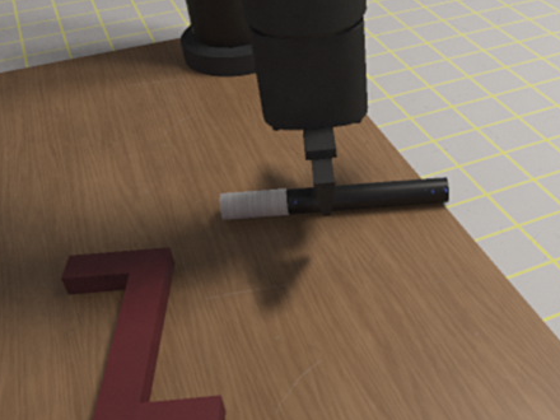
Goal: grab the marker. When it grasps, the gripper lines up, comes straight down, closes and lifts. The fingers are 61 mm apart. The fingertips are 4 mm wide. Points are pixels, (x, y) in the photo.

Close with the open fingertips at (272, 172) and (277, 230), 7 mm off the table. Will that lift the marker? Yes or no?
Yes
